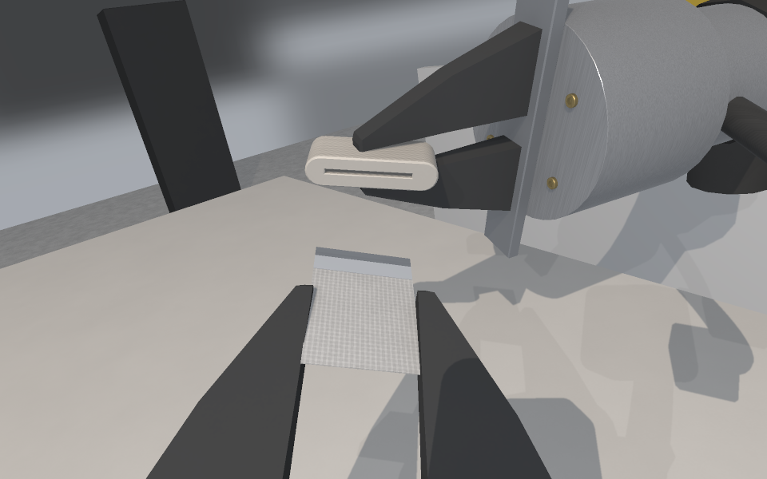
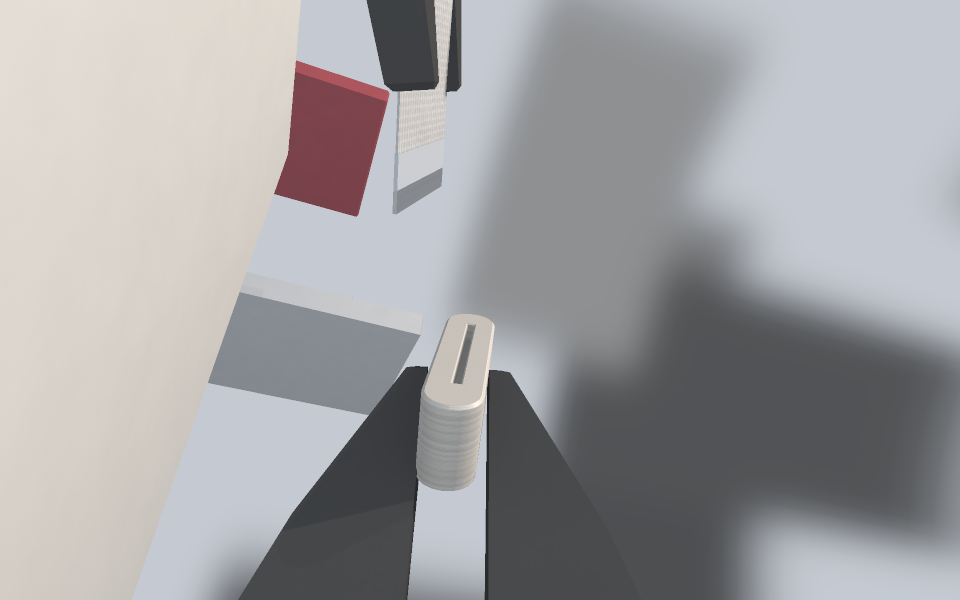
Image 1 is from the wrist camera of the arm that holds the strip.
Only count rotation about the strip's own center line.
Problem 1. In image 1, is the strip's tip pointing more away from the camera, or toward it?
Away
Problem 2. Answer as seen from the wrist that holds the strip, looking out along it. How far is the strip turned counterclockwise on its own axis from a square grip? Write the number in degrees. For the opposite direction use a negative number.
-7
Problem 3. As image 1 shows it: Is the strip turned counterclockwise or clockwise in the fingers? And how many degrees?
7° clockwise
